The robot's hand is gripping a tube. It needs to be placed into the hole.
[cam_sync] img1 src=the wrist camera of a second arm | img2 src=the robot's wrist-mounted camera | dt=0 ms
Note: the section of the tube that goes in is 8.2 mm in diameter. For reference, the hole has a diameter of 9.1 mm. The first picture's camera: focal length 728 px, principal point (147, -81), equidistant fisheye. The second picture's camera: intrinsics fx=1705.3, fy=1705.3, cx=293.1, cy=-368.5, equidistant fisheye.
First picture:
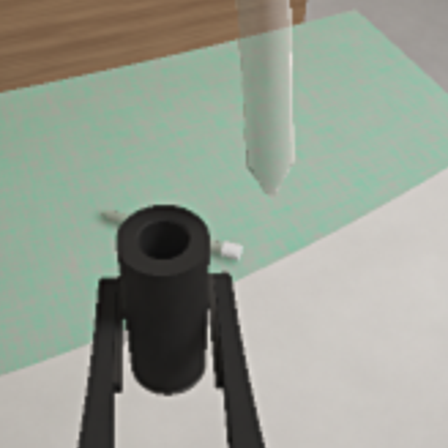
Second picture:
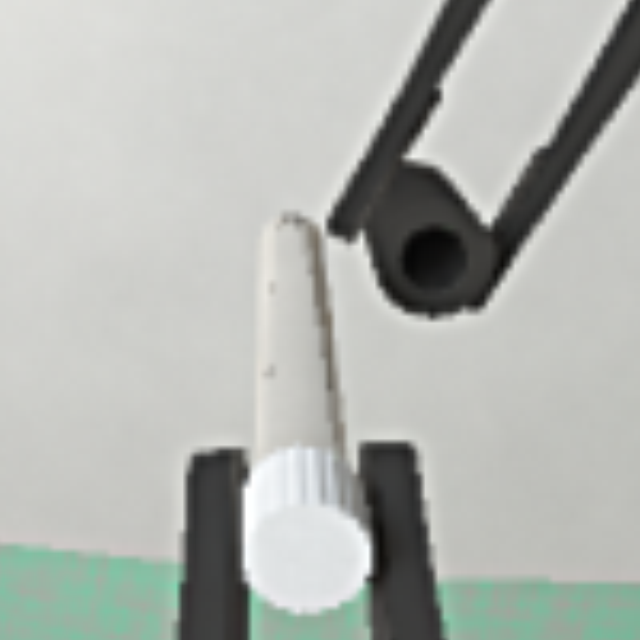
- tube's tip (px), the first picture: (270, 191)
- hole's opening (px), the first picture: (163, 238)
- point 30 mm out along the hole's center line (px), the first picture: (157, 114)
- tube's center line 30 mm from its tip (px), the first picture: (265, 51)
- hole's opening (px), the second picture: (434, 259)
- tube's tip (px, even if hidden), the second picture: (290, 229)
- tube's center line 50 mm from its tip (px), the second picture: (296, 357)
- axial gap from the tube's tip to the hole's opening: 5.1 mm
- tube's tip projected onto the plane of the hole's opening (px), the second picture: (290, 223)
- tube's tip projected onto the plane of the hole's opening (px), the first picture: (268, 210)

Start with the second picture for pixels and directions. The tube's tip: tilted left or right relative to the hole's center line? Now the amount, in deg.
left, 1°

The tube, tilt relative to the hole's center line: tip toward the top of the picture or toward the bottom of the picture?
up

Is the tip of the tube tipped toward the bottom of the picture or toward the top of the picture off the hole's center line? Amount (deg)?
up, 7°

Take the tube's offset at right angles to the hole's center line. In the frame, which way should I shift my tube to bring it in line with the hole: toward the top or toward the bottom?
bottom

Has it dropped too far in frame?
No

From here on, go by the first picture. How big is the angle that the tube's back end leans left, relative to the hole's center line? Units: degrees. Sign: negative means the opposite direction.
5

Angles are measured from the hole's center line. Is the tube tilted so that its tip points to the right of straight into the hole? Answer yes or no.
yes
